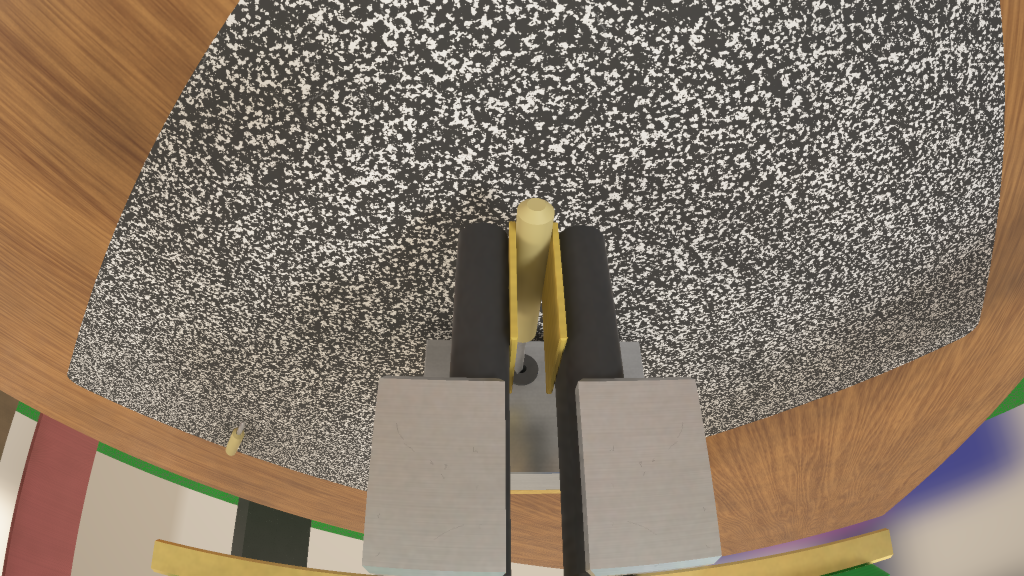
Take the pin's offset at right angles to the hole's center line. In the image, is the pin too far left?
Yes
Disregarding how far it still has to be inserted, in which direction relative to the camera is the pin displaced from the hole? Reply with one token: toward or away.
toward
